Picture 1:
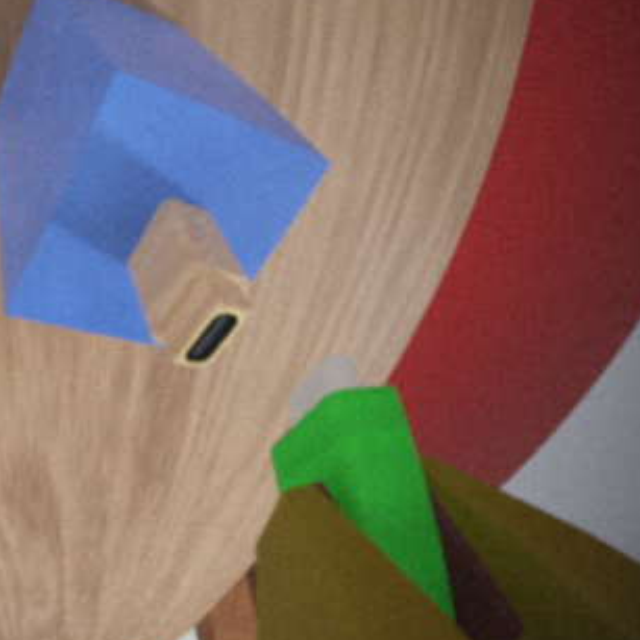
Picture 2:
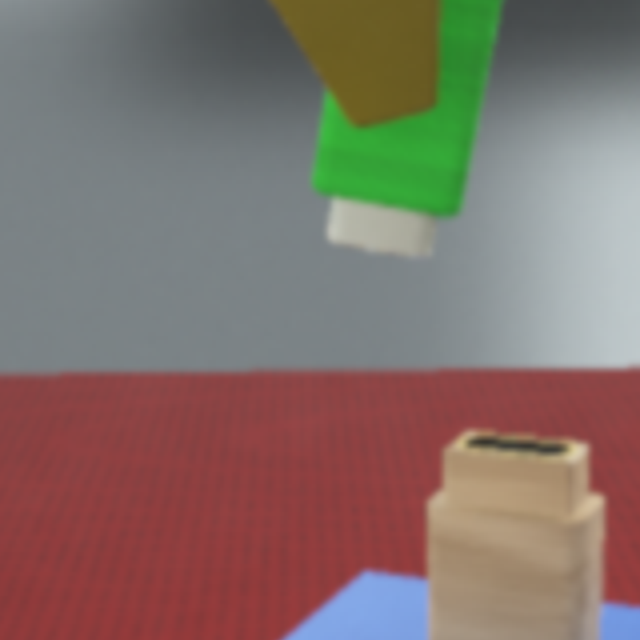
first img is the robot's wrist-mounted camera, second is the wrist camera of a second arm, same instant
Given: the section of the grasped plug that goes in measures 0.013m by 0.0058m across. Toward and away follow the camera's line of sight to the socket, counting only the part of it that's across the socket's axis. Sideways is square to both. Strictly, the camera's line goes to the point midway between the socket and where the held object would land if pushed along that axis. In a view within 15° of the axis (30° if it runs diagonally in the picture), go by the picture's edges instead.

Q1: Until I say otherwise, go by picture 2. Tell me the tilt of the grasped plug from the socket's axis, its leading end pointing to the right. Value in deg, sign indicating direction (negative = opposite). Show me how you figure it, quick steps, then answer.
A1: Leading end at [378, 246]
10 mm back along its center line: [392, 167]
If it were straight, that would be at [378, 165]
The difference has a component of 14.3 px to the right
At about 8.2 px/mm, that's 14.3 / 8.2 = 1.7 mm
Its back end leans asin(1.7 / 10) = 10° that way, so its leading end points to the left
Answer: -10
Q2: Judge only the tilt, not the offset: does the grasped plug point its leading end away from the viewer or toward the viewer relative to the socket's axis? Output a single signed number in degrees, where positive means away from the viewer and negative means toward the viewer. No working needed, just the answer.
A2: 3
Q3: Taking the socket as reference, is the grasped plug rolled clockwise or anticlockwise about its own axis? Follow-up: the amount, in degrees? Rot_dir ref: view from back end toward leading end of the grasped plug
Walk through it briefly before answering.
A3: Across its leading end, its midline runs from [327, 236] to [430, 256]
Matched to the socket, that would run from [330, 234] to [427, 258]
So it's rolled about 17° anticlockwise
Answer: anticlockwise, 17°
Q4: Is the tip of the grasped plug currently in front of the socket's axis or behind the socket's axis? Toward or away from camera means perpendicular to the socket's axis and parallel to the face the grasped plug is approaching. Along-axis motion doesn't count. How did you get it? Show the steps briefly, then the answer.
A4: Picture 2: leading end at [378, 246], socket at [516, 446]
Picture 1: leading end at [317, 379], socket at [211, 338]
Let g be the gap along the axis, d the offset away from picture 2's camera, and s the offset to the right in picture 2
s ≈ -17.2 mm
In picture 2 it looks 24.3 mm out along the axis: 0.96 g + 0.27 d + 0.01 s = 24.3
In picture 1 it looks 11.7 mm across the axis (right is positive): 0.86 d - 0.5 s = 11.7
Solving: g = 24.5 mm, d = 3.6 mm
Answer: behind
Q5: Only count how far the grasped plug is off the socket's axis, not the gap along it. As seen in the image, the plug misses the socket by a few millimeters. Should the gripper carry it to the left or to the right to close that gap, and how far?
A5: To the right, 17.2 mm
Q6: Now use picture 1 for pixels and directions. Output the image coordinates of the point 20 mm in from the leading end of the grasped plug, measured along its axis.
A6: [355, 520]
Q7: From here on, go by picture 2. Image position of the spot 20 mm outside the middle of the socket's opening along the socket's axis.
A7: [519, 287]
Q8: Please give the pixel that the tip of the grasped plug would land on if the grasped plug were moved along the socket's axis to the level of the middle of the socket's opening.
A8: [378, 437]
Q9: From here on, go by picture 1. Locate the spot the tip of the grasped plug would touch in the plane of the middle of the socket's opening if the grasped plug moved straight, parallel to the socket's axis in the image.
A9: [255, 264]
